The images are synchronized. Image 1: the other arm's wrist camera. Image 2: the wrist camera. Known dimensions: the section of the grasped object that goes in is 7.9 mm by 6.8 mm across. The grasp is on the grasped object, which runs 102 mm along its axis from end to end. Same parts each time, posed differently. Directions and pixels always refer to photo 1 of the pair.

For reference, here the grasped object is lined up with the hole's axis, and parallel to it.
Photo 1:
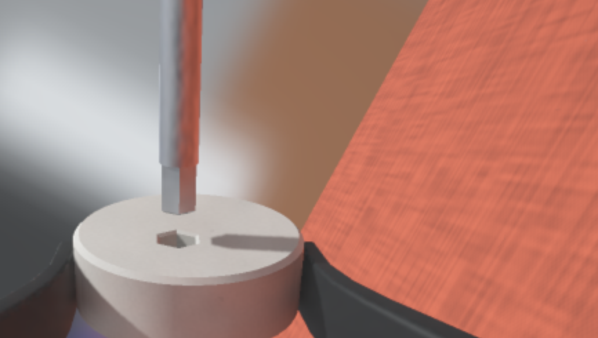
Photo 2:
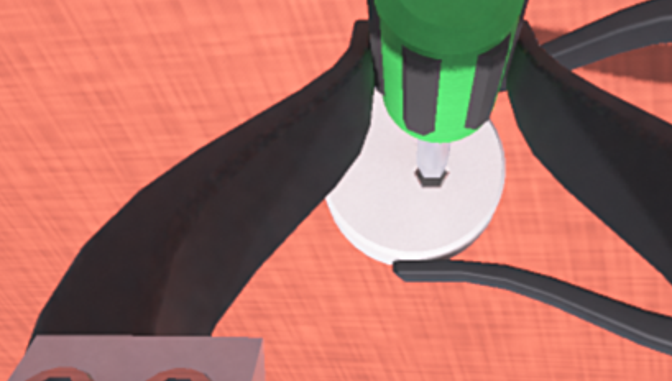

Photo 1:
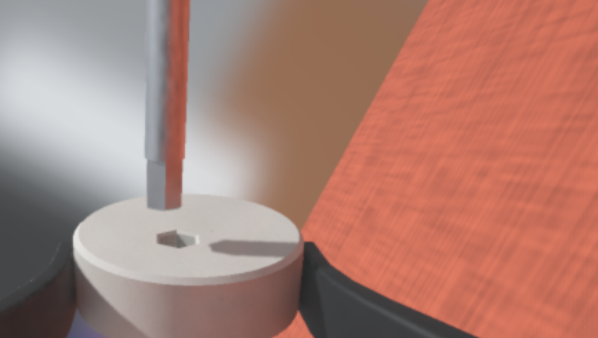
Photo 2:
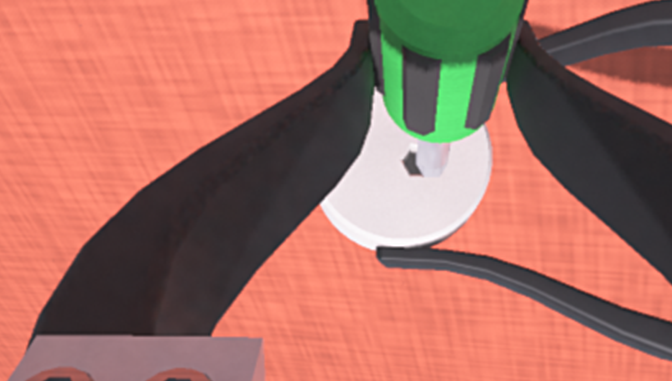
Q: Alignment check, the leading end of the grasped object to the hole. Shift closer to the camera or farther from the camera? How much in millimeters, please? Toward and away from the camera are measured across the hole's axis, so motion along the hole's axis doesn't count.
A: Farther, 3 mm

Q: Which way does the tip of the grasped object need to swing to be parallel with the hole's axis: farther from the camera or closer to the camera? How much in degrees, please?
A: Farther, 3 degrees

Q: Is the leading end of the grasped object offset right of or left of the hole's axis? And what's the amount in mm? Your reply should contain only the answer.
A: Left, 3 mm

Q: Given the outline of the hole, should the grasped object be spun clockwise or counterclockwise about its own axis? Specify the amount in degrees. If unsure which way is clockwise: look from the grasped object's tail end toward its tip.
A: Clockwise, 2 degrees
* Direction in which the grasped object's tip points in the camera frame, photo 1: [-0.02, 0.93, 0.36]
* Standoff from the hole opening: 8 mm

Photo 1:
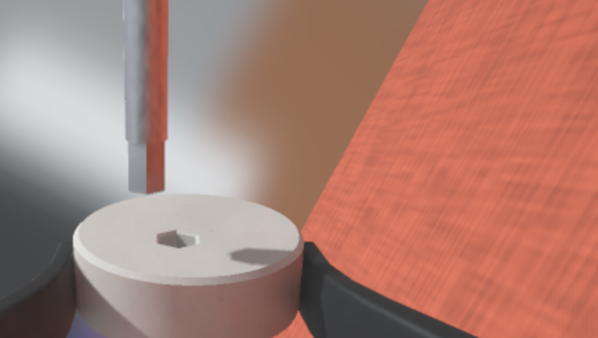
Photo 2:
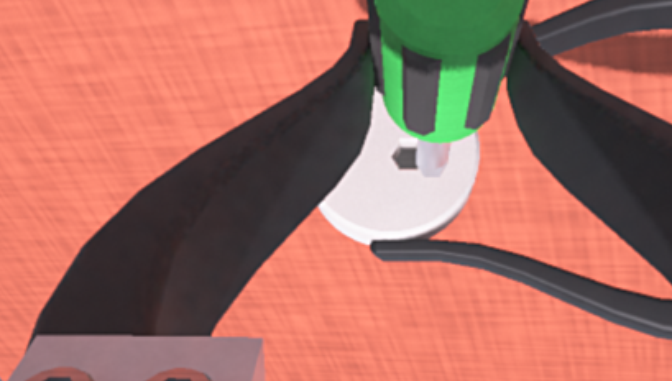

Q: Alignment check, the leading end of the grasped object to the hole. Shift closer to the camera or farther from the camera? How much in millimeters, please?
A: Farther, 6 mm

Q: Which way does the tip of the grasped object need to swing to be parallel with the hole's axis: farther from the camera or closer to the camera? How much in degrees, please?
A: 0 degrees

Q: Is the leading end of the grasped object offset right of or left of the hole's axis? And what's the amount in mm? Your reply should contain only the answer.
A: Left, 6 mm

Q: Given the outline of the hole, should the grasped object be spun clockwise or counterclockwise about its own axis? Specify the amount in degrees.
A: 0 degrees
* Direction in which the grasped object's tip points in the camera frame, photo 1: [0.00, 0.91, 0.41]
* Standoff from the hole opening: 13 mm

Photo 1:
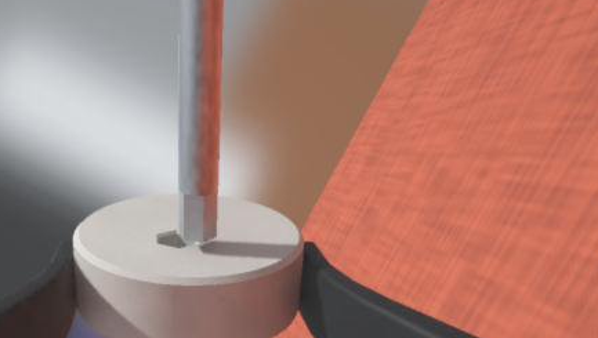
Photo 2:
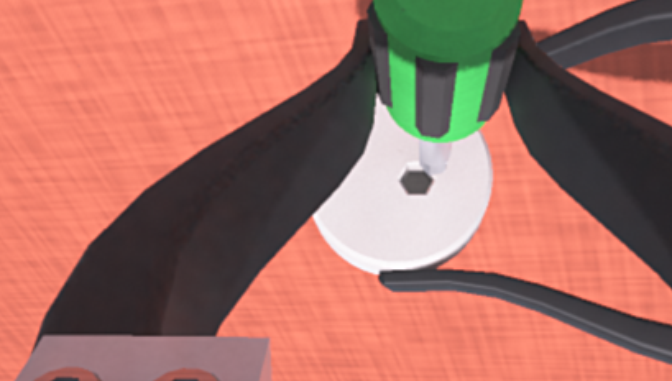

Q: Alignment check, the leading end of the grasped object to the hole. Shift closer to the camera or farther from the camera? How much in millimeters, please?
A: Farther, 4 mm

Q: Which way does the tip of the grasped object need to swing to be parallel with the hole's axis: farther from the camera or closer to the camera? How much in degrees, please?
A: 0 degrees

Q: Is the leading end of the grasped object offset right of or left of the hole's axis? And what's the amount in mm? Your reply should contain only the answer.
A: Right, 4 mm

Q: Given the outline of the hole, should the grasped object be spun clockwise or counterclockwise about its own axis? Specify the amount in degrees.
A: Clockwise, 12 degrees
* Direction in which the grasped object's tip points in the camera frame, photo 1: [0.01, 0.91, 0.41]
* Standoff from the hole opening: 2 mm
